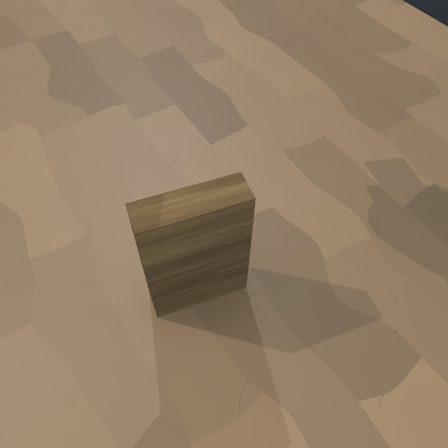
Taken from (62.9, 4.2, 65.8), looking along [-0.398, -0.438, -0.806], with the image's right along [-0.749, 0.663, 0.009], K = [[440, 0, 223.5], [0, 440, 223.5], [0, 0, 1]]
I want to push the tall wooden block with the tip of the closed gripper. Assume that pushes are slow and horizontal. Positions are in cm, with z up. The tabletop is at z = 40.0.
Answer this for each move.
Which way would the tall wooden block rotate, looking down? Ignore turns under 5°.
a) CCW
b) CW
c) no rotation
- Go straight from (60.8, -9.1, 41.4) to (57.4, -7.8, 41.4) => c
